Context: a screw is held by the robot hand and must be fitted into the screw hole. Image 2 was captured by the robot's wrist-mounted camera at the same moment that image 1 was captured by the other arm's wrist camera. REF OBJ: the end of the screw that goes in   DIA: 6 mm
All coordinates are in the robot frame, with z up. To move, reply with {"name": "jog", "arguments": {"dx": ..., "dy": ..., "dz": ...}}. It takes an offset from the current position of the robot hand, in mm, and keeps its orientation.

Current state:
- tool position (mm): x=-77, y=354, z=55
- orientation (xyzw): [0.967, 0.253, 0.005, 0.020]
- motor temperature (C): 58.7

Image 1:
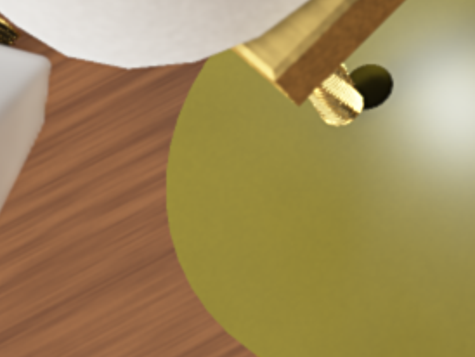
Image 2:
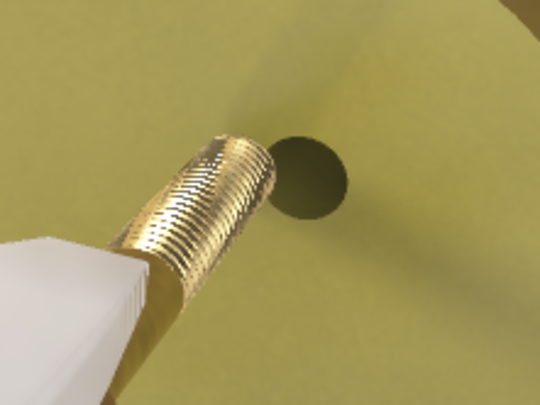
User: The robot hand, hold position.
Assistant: {"name": "jog", "arguments": {"dx": 0, "dy": 0, "dz": 0}}
